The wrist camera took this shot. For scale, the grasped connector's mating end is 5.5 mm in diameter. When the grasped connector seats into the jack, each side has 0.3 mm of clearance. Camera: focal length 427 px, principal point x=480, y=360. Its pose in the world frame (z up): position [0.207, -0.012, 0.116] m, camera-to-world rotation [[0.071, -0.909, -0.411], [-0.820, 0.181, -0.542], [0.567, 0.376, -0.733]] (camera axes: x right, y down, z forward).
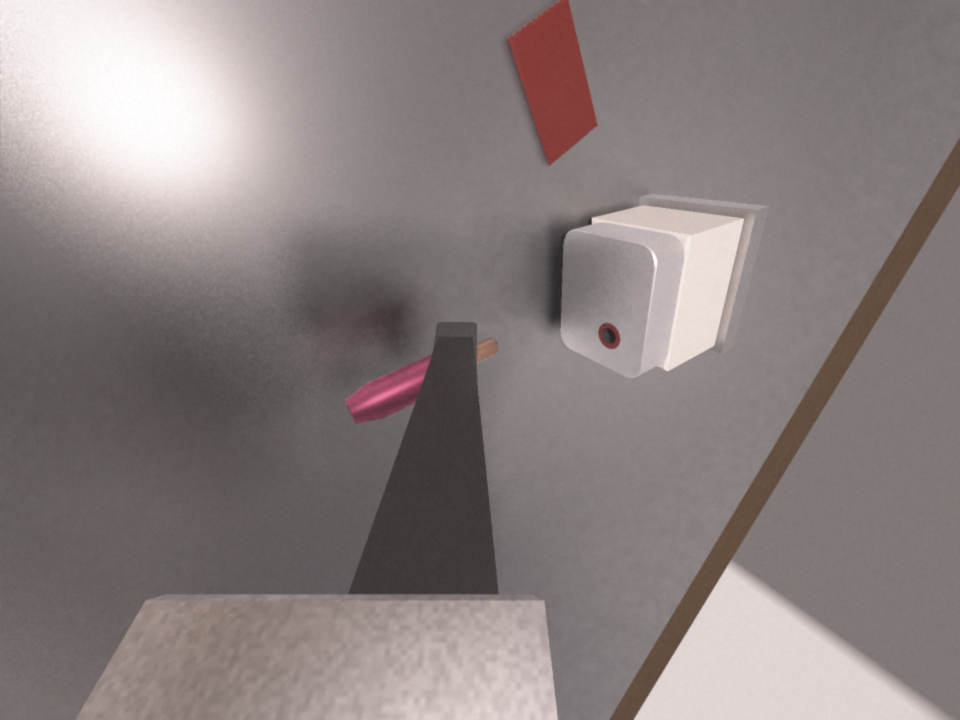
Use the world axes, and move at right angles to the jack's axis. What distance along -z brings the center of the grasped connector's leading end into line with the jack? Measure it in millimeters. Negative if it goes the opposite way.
-7.3
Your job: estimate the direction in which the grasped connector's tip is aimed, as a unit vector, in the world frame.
[0.27, -0.96, 0.06]
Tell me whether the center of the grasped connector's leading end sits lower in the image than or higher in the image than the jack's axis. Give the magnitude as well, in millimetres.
Higher, 11.5 mm
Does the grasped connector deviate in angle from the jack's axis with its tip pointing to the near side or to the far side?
Near side
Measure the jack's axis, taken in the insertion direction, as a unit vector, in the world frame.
[0.16, -0.99, 0.00]
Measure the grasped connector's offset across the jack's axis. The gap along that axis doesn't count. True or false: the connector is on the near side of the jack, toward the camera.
False
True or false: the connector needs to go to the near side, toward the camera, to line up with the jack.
True
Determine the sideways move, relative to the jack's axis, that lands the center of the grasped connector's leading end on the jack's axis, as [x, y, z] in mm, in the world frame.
[-8.8, -1.4, 7.3]
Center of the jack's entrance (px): x=609, y=336
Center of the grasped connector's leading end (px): x=495, y=344
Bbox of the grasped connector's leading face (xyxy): [492, 339, 499, 350]
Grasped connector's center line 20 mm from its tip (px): x=438, y=371
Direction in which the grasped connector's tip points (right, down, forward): [0.84, -0.40, 0.37]
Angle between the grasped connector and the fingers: 58 deg
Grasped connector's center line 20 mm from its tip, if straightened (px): x=439, y=366
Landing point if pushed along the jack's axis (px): x=594, y=306
